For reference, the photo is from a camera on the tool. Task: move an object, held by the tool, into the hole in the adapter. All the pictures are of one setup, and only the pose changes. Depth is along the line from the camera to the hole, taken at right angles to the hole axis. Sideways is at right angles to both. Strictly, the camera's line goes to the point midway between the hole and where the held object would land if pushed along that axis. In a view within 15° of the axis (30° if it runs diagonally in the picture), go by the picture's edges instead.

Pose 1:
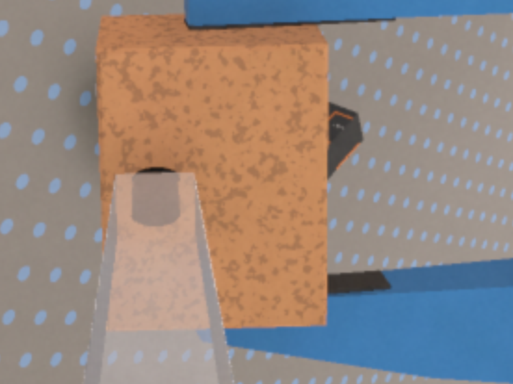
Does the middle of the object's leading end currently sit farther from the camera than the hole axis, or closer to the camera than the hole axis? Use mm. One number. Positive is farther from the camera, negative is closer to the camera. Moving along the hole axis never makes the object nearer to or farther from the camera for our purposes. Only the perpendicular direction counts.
0.0
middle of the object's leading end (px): x=155, y=181
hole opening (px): x=155, y=179

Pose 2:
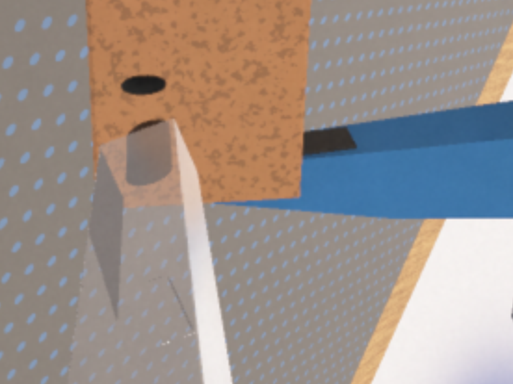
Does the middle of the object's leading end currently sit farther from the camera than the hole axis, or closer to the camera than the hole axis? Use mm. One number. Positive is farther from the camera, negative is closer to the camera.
0.0
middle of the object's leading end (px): x=148, y=131
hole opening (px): x=143, y=85

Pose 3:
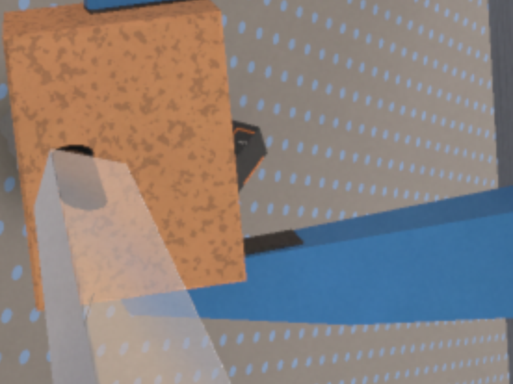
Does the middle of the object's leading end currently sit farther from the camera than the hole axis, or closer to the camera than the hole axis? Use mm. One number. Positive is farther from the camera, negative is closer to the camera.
-1.9
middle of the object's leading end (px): x=73, y=161
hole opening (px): x=71, y=156

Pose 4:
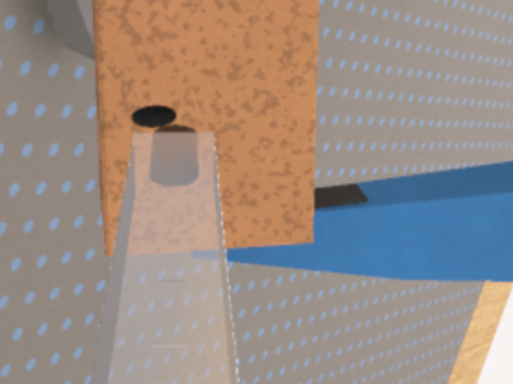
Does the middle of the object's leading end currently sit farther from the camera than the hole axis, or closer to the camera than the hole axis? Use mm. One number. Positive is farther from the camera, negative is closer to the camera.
-1.1
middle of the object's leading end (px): x=175, y=134
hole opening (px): x=154, y=116

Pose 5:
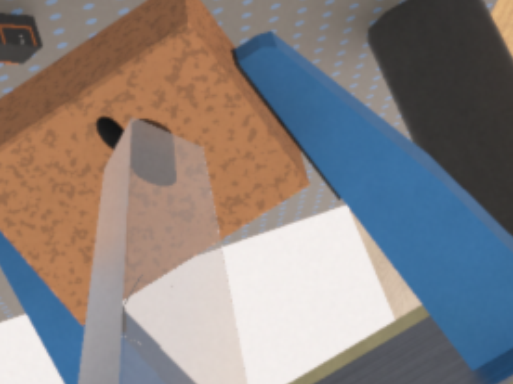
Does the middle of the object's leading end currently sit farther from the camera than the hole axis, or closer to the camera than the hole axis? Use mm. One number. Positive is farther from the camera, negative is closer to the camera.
-4.0
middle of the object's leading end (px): x=152, y=130
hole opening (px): x=112, y=134

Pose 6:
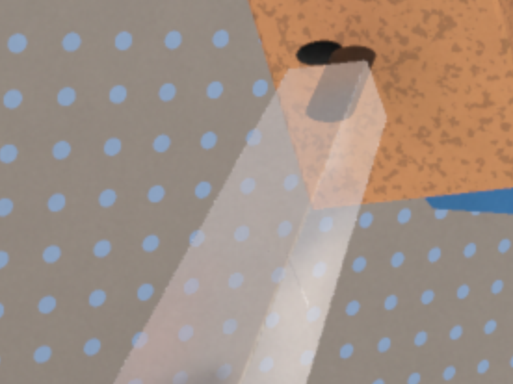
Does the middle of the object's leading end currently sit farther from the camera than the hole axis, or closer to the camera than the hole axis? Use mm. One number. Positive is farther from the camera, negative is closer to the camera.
-2.8
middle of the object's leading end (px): x=353, y=55
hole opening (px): x=319, y=53

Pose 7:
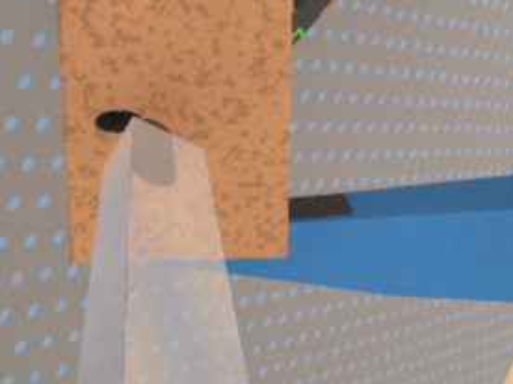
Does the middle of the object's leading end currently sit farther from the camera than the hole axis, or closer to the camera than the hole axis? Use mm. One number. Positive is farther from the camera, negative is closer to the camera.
-0.1
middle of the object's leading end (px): x=152, y=130
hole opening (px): x=118, y=121

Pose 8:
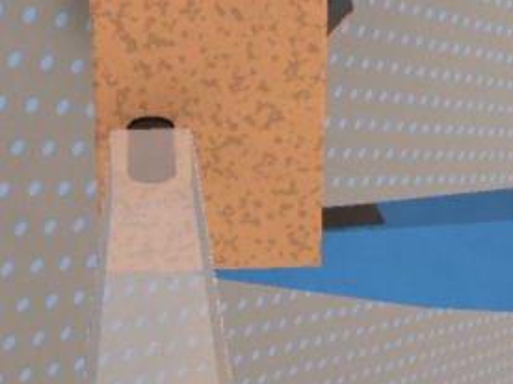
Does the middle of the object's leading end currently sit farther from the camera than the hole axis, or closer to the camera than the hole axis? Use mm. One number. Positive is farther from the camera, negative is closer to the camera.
0.0
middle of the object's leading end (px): x=150, y=130
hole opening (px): x=150, y=127
